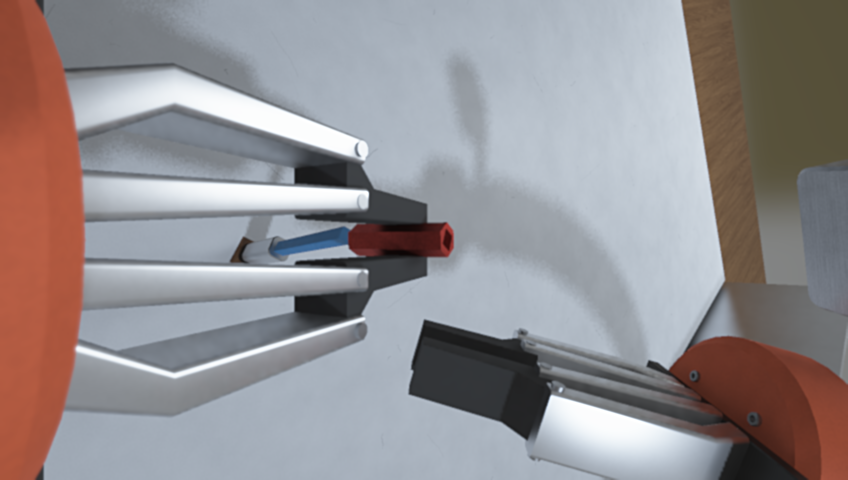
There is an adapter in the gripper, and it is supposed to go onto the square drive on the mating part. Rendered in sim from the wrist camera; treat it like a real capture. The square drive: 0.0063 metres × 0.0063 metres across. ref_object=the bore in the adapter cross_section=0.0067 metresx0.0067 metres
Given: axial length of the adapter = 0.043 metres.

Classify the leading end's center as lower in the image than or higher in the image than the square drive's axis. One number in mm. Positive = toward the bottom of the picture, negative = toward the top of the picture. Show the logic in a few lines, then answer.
Leading end at [356, 239], square drive at [346, 235]
Gap along the axis ≈ 9.3 mm
Pushed straight on, it lands at [344, 242]
Its miss has a component of 6.2 px toward the bottom of the picture
Scale that way ≈ 2.26 px/mm
Offset = 6.2 / 2.26 = 2.7 mm
So: +2.7

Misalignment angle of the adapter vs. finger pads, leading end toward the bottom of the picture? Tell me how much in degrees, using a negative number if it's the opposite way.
0

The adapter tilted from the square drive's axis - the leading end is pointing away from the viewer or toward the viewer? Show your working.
If it were straight, the adapter would be seen about 34° from end-on
It's seen about 53° from end-on
Its tail end leans 53 - 34 = 19° away from the viewer, so its leading end points toward the viewer
So: toward

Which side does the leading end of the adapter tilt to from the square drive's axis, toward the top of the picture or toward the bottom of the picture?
up

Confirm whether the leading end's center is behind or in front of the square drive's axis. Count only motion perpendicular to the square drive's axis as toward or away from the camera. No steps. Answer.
in front

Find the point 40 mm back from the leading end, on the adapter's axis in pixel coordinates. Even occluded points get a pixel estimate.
[441, 239]

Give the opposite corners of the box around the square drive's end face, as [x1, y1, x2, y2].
[338, 225, 354, 244]

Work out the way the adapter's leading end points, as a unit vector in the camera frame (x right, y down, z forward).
[-0.88, 0.00, 0.47]

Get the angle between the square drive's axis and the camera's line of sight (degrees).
33 deg

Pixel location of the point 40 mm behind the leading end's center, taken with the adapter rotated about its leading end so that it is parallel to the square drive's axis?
[418, 228]

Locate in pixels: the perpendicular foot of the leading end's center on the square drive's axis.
[358, 232]

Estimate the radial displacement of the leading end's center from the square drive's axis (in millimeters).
3.3 mm
